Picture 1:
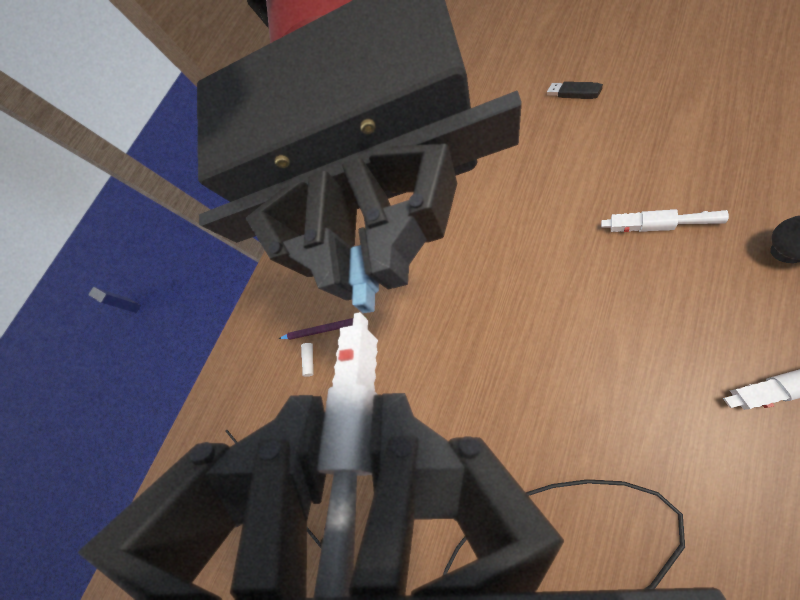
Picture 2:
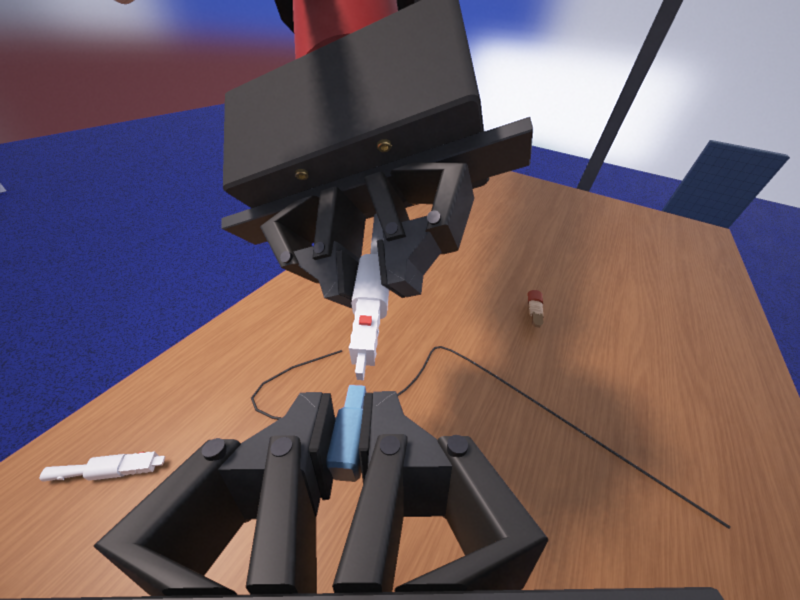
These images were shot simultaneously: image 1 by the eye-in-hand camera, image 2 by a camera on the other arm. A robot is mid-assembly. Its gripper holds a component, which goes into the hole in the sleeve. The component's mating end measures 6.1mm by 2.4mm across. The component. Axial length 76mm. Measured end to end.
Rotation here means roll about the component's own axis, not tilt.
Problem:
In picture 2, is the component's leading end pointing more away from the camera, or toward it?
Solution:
toward
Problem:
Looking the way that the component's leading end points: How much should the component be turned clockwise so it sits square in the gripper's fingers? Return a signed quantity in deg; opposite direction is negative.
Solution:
22
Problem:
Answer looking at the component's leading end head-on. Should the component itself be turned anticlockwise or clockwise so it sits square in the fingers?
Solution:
anticlockwise
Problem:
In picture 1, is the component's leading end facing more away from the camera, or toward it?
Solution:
away
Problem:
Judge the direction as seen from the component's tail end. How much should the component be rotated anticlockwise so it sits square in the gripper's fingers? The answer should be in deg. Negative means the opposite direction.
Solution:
-22
